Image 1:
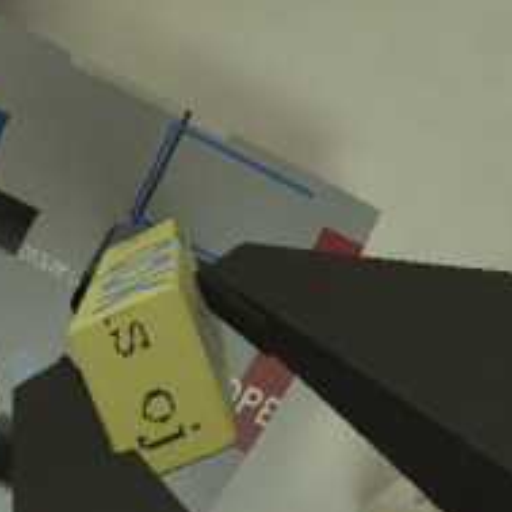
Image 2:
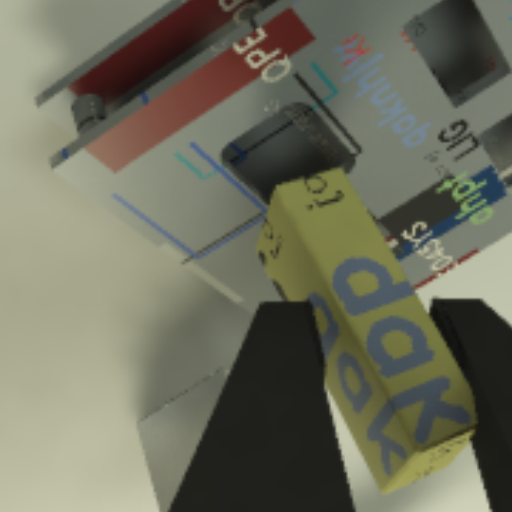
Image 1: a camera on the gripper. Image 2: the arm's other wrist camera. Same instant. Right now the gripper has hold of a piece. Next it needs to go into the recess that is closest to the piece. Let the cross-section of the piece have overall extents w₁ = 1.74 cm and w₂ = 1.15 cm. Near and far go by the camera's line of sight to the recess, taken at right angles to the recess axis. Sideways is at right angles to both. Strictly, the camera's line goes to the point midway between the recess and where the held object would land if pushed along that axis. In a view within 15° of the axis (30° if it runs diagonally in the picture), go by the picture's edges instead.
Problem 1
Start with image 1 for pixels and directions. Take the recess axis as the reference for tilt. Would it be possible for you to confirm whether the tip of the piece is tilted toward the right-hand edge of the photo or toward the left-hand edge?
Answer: It is tilted toward the right-hand edge.

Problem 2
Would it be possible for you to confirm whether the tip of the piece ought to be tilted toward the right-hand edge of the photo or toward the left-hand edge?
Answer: It ought to be tilted toward the left-hand edge.

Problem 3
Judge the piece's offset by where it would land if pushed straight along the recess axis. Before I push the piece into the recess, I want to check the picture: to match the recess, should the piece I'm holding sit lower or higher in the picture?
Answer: lower

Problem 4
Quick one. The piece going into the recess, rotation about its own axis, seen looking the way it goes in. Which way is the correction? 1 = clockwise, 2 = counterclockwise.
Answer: 2

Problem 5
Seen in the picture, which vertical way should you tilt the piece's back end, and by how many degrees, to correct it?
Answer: Down, 2°
